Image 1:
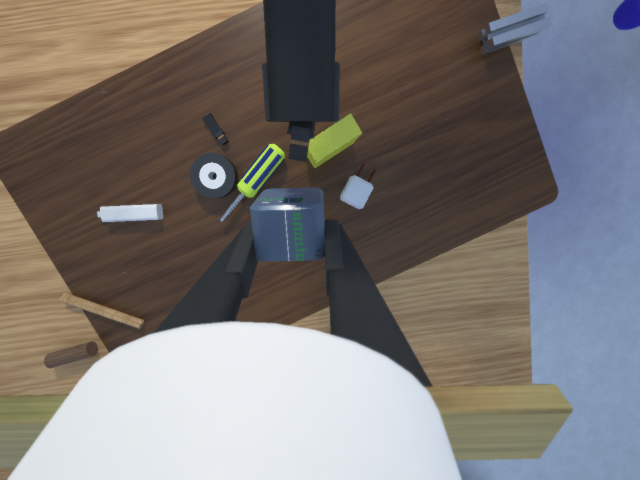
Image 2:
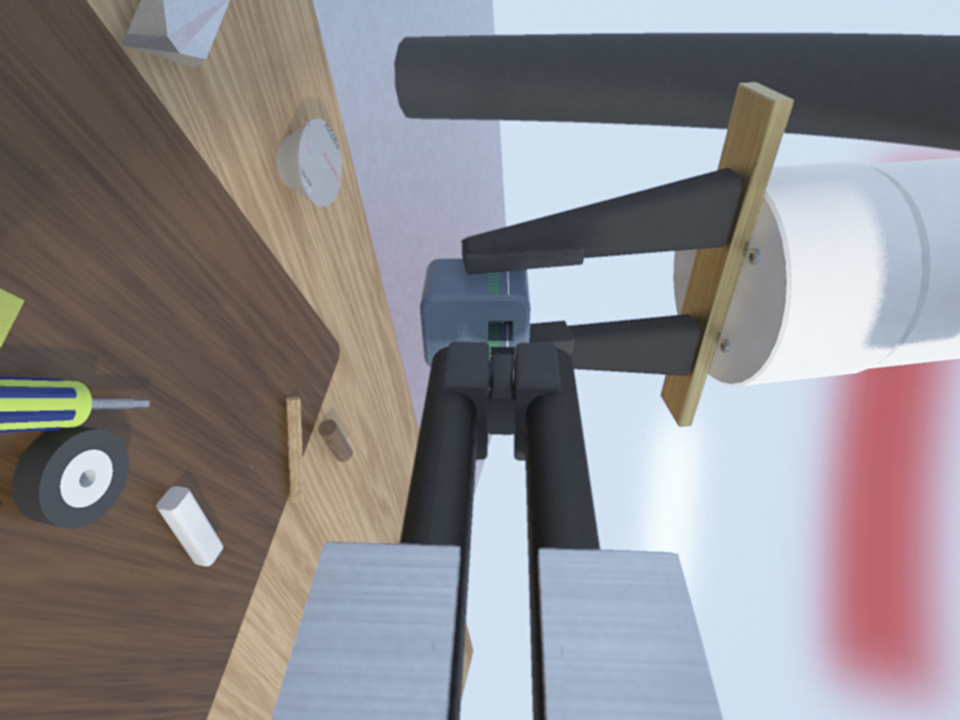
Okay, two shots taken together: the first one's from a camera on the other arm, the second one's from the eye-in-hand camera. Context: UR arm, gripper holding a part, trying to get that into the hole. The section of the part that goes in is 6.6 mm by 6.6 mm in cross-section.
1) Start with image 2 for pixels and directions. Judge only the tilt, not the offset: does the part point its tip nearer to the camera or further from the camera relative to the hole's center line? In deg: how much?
Further, 11°
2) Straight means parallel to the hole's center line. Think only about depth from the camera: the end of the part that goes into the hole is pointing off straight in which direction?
Away from the camera
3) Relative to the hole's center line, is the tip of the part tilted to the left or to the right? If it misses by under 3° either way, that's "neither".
neither
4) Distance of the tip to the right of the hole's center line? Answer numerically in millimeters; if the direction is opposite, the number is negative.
+1
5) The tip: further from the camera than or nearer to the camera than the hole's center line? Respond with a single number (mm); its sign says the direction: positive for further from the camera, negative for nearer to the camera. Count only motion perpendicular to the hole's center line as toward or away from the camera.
-3
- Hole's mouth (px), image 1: (292, 199)
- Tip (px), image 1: (297, 159)
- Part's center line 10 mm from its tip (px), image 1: (301, 131)
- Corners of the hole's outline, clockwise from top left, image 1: (284, 197), (302, 197), (301, 202), (282, 202)
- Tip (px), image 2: (502, 356)
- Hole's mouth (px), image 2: (500, 331)
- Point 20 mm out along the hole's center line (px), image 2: (500, 375)
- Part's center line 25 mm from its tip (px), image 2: (501, 405)
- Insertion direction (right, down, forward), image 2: [0.02, -0.63, 0.78]
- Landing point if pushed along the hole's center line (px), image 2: (502, 323)
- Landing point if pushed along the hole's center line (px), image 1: (299, 200)
